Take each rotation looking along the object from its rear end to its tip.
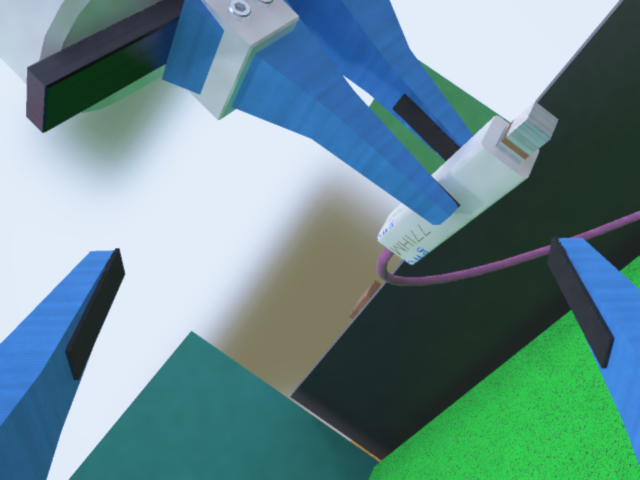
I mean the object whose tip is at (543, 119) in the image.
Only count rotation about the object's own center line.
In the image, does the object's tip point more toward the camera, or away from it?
Toward
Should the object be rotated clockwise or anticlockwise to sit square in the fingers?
Anticlockwise
